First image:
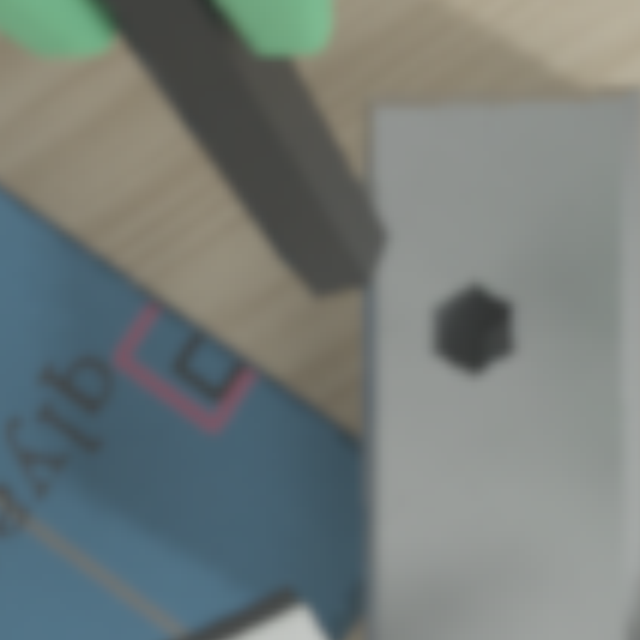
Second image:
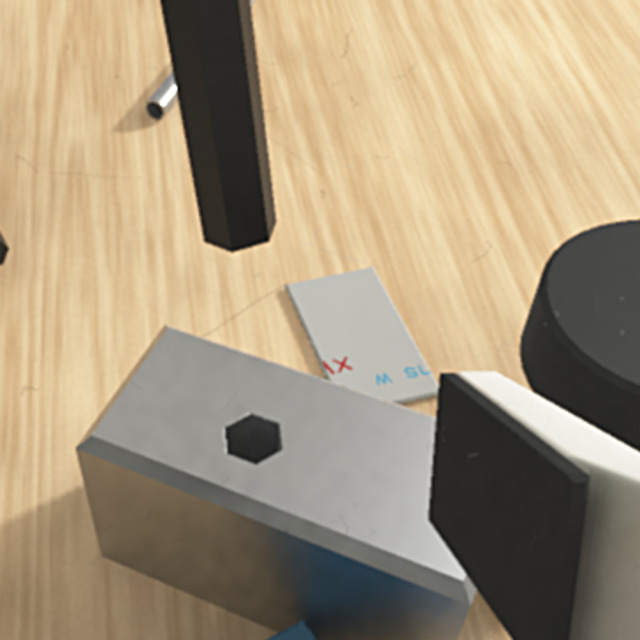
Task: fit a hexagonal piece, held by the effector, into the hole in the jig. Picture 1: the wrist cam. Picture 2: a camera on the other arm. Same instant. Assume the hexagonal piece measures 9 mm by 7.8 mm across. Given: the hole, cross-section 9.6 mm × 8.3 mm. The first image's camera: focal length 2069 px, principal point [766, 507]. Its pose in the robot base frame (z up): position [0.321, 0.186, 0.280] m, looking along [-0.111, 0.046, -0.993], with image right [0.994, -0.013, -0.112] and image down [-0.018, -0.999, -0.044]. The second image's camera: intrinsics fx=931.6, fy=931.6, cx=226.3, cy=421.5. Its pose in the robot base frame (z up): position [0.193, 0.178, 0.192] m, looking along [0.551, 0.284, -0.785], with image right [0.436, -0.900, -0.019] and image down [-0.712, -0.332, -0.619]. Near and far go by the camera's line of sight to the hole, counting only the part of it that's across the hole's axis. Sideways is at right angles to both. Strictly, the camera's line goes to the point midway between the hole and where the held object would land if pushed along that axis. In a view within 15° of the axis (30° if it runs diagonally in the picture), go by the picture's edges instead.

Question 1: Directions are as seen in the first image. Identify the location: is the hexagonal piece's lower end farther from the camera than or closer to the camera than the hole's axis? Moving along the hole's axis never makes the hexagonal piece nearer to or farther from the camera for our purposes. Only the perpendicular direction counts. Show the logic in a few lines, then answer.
The first image: tip at [335, 248], hole at [473, 329]
The second image: tip at [240, 231], hole at [253, 438]
Let g be the gap along the axis, d the offset away from the first image's camera, and s the offset downward in the first image
s ≈ -0.7 mm
In the first image it looks 12.6 mm out along the axis: 0.28 g + 0.96 d + 0.01 s = 12.6
In the second image it looks 23.9 mm out along the axis: 0.61 g - 0.48 d - 0.64 s = 23.9
Solving: g = 39.7 mm, d = 1.6 mm
=> farther
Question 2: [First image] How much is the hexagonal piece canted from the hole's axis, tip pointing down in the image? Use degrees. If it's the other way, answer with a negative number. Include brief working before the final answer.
Tip at [335, 248]
30 mm back along its center line: [234, 89]
If it were straight, that would be at [189, 170]
The difference has a component of 93.8 px up in the image
At about 15.25 px/mm, that's 93.8 / 15.25 = 6.2 mm
Its tail end leans asin(6.2 / 30) = 12° that way, so its tip points down in the image
=> 12
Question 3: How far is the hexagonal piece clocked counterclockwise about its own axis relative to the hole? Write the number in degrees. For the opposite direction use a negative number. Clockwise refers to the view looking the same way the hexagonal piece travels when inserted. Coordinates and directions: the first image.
-16
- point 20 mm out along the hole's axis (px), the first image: [416, 300]
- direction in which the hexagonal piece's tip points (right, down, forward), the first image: [0.02, 0.23, 0.97]
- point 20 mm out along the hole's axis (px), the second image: [253, 346]
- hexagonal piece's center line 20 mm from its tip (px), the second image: [214, 60]
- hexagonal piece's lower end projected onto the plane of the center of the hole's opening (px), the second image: [242, 439]
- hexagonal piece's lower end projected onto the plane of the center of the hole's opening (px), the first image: [463, 316]
